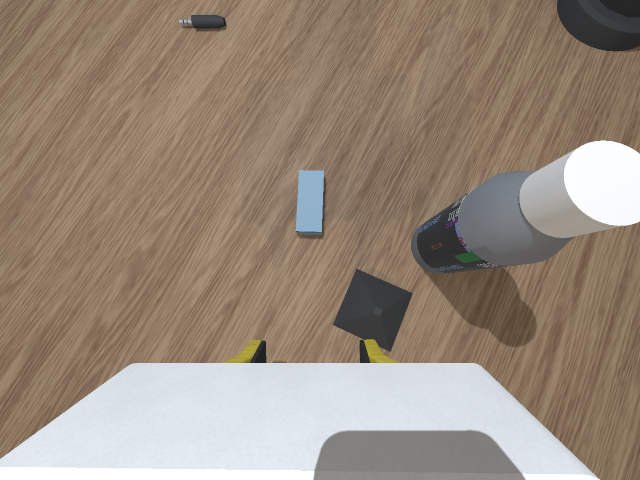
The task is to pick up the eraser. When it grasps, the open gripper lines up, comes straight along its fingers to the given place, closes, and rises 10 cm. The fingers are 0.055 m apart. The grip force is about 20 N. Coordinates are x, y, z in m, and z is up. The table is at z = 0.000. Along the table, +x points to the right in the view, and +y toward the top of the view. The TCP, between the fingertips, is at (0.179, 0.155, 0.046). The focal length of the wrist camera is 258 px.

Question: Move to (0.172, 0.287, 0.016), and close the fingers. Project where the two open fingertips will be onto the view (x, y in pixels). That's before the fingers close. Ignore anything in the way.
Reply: (272, 167) and (341, 166)

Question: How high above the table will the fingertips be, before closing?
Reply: 0.016 m

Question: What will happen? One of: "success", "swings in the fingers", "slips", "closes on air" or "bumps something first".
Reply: closes on air

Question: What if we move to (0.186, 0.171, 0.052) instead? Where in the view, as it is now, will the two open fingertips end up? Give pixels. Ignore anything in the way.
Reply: (276, 326) and (371, 325)
